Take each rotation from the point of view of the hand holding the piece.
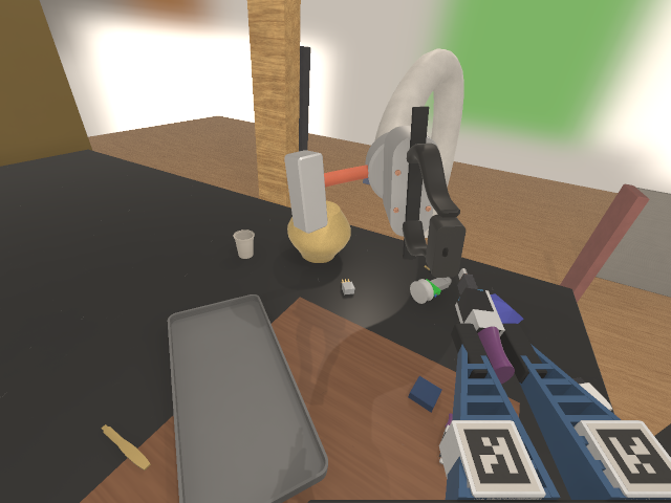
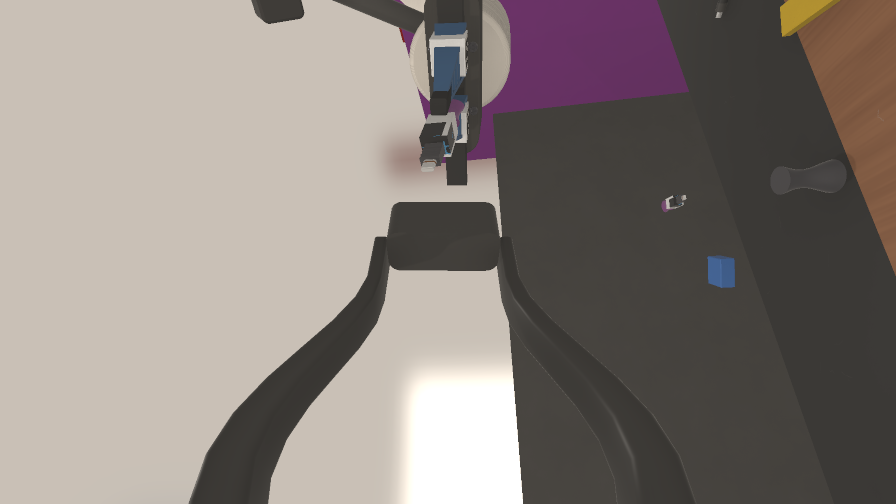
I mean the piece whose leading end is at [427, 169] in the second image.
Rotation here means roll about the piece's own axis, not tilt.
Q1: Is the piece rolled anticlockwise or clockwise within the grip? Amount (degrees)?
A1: clockwise, 7 degrees
